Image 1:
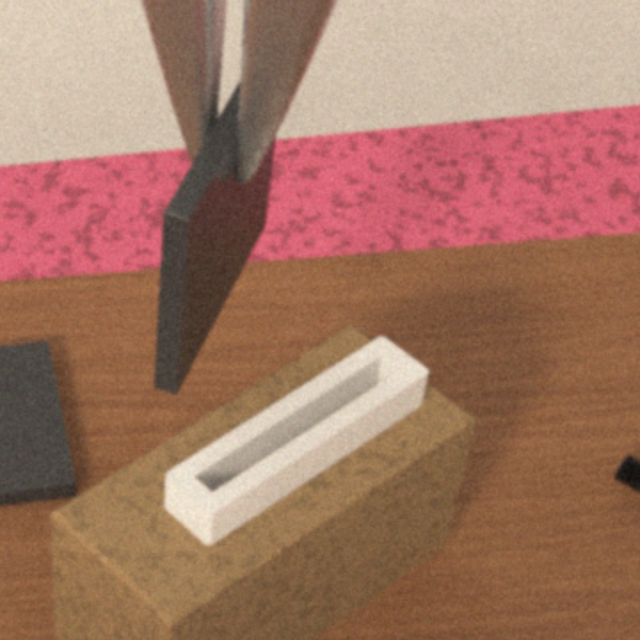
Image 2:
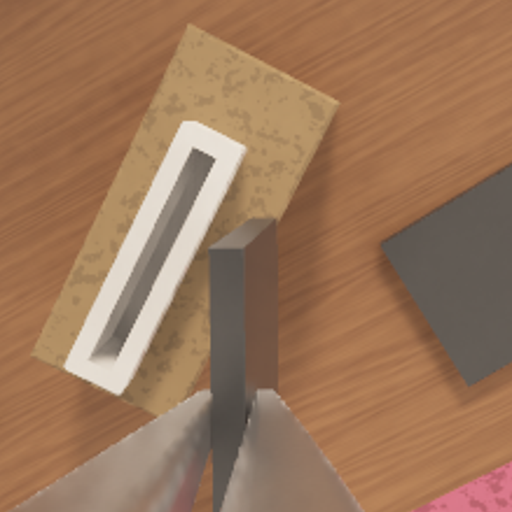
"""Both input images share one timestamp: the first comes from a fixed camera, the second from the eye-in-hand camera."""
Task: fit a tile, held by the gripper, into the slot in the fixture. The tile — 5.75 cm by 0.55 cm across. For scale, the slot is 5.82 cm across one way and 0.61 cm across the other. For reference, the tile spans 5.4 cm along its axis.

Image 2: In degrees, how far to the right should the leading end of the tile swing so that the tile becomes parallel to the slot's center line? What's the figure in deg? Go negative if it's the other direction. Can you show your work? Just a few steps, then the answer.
Leading end at (266, 343)
50 mm back along its center line: (232, 419)
If it were straight, that would be at (242, 432)
The difference has a component of 10.1 px to the left
At about 6.13 px/mm, that's 10.1 / 6.13 = 1.6 mm
Its tail end leans asin(1.6 / 50) = 2° that way, so its leading end points to the right
So: -2

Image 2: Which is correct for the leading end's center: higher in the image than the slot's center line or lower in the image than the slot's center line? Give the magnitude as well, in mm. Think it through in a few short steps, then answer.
Leading end at (266, 343), slot at (151, 261)
Gap along the axis ≈ 11.3 mm
Pushed straight in, it lands at (269, 329)
Its miss has a component of 67.8 px toward the bottom of the picture
Scale that way ≈ 4.07 px/mm
Offset = 67.8 / 4.07 = 16.7 mm
So: lower, 16.7 mm

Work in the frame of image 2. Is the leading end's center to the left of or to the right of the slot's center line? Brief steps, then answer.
Leading end at (266, 343), slot at (151, 261)
Gap along the axis ≈ 11.3 mm
Pushed straight in, it lands at (269, 329)
Its miss has a component of 117.3 px to the right
Scale that way ≈ 4.19 px/mm
Offset = 117.3 / 4.19 = 28.0 mm
So: right

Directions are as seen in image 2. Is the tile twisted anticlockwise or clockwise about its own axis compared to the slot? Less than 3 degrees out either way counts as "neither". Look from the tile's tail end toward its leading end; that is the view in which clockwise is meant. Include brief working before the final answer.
Across its leading end, its midline runs from (254, 343) to (278, 343)
Matched to the slot, that would run from (255, 337) to (277, 348)
So it's rolled about 27° anticlockwise
So: anticlockwise

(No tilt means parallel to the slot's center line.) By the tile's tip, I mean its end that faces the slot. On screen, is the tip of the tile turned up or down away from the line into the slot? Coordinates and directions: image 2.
down
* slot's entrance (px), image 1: (299, 421)
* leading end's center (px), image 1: (211, 305)
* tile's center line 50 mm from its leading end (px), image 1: (226, 138)
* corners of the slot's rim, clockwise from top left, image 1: (193, 476), (382, 355), (401, 369), (212, 492)
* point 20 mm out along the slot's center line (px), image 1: (307, 359)
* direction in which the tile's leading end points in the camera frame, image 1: [0.03, 0.59, 0.81]
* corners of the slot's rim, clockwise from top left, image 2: (192, 146), (216, 158), (111, 371), (88, 360)
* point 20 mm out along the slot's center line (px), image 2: (129, 279)
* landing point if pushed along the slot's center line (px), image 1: (209, 340)

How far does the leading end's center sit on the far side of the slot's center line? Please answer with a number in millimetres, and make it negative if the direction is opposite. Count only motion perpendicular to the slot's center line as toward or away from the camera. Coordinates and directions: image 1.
+23.8

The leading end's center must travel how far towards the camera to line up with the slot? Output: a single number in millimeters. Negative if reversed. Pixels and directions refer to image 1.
+23.8
